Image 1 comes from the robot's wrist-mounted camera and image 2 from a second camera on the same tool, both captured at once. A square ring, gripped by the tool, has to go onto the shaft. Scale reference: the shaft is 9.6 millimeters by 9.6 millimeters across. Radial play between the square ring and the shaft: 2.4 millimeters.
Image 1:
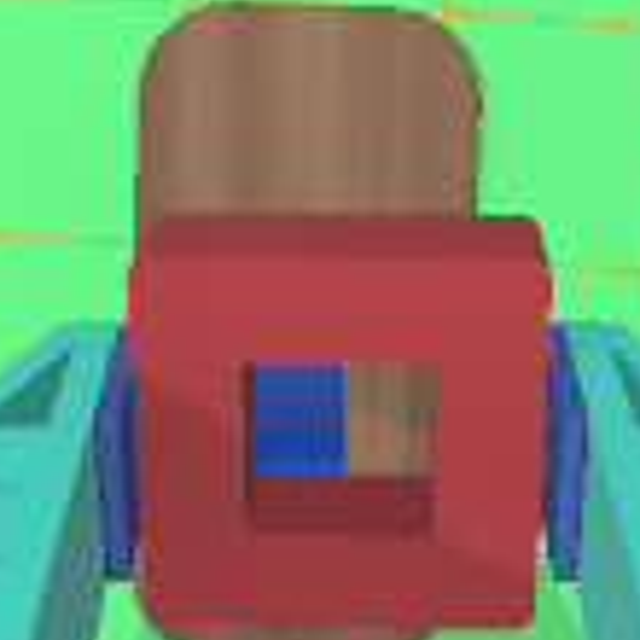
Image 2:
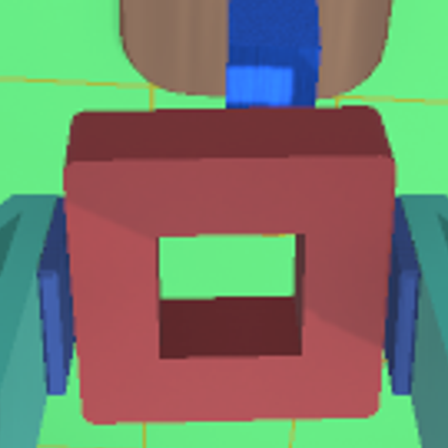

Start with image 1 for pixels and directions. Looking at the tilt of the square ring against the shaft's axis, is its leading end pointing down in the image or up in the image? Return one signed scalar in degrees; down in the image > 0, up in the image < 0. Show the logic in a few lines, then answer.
Leading end at [343, 393]
10 mm back along its center line: [339, 445]
If it were straight, that would be at [345, 425]
The difference has a component of 20.9 px down in the image
At about 12.77 px/mm, that's 20.9 / 12.77 = 1.6 mm
Its rear end leans asin(1.6 / 10) = 9° that way, so its leading end points up in the image
Final answer: -9
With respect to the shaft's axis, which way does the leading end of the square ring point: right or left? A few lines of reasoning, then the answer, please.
Leading end at [343, 393]
10 mm back along its center line: [339, 445]
If it were straight, that would be at [345, 425]
The difference has a component of 5.9 px left
At about 13.25 px/mm, that's 5.9 / 13.25 = 0.4 mm
Its rear end leans asin(0.4 / 10) = 2° that way, so its leading end points right
Final answer: Right
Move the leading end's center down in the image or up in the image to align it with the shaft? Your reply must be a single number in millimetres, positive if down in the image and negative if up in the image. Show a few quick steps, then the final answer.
Leading end at [343, 393], shaft at [290, 483]
Gap along the axis ≈ 12.3 mm
Pushed straight on, it lands at [342, 359]
Its miss has a component of 123.6 px up in the image
Scale that way ≈ 10.9 px/mm
Offset = 123.6 / 10.9 = 11.3 mm
Final answer: 11.3
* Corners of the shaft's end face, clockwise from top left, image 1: [238, 429], [345, 434], [341, 536], [235, 532]
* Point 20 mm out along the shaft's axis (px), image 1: [285, 557]
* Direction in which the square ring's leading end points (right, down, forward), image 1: [0.03, -0.42, 0.91]
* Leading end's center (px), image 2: [227, 240]
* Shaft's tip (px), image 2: [272, 85]
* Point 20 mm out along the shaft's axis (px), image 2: [275, 202]
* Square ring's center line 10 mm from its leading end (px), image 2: [230, 291]
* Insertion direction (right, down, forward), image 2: [0.01, -0.67, 0.75]
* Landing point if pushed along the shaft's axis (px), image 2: [228, 170]
